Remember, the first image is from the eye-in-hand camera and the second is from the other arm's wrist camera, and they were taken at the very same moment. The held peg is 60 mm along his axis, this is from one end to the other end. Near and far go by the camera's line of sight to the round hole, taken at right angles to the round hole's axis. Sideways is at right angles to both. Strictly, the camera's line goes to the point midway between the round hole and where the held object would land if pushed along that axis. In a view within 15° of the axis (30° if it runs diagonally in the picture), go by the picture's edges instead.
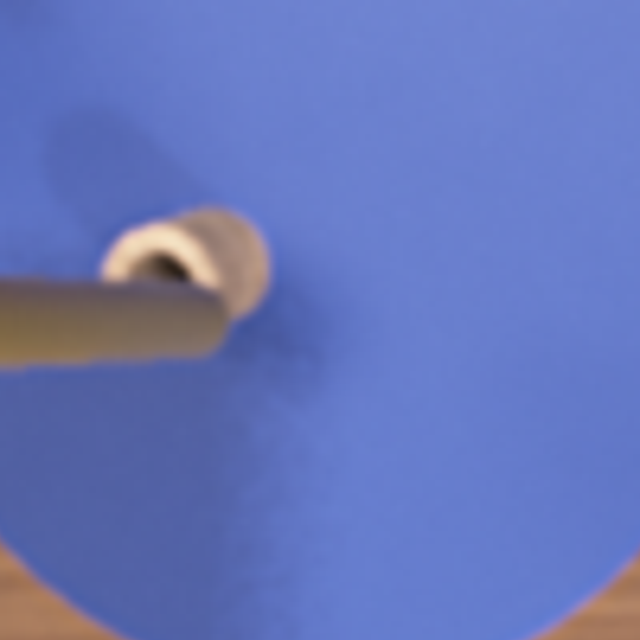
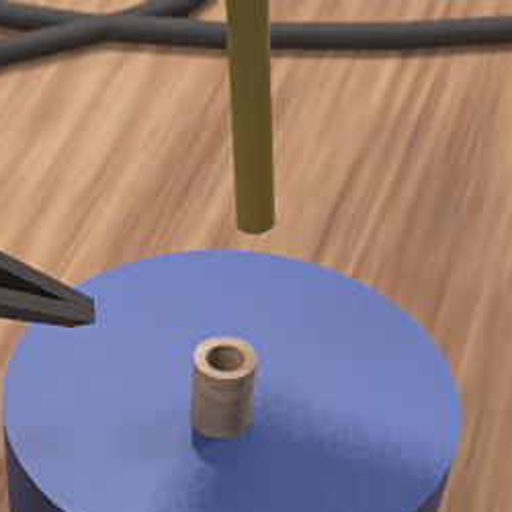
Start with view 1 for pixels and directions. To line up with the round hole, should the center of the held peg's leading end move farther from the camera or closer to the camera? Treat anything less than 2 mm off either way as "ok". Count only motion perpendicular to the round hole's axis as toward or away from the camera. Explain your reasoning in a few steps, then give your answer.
View 1: tip at (194, 319), round hole at (159, 287)
View 2: tip at (255, 226), round hole at (225, 357)
Let g be the gap along the axis, d the offset away from view 1's camera, and s the offset downward in view 1
s ≈ 2.9 mm
In view 1 it looks -1.3 mm out along the axis: 0.38 g + 0.92 d - 0.02 s = -1.3
In view 2 it looks 17.0 mm out along the axis: 0.74 g - 0.67 d + 0.06 s = 17.0
Solving: g = 15.7 mm, d = -7.8 mm
Answer: Farther

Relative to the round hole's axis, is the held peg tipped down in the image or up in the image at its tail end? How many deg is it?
7 degrees up

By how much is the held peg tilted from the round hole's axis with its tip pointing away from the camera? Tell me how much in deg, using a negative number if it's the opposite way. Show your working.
Tip at (194, 319)
30 mm back along its center line: (36, 321)
If it were straight, that would be at (8, 402)
The difference has a component of 54.6 px closer to the camera
At about 16.27 px/mm, that's 54.6 / 16.27 = 3.4 mm
Its tail end leans asin(3.4 / 30) = 7° that way, so its tip points farther from the camera
Answer: 7
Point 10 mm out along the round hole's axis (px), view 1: (106, 309)
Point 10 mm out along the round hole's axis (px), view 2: (231, 299)
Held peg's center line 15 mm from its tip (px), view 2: (251, 117)
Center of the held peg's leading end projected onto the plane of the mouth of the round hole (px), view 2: (245, 319)
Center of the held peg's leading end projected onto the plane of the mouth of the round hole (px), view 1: (273, 284)

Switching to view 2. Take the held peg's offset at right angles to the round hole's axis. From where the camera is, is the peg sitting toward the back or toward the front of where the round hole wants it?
back

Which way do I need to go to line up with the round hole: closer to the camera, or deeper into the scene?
Closer to the camera.
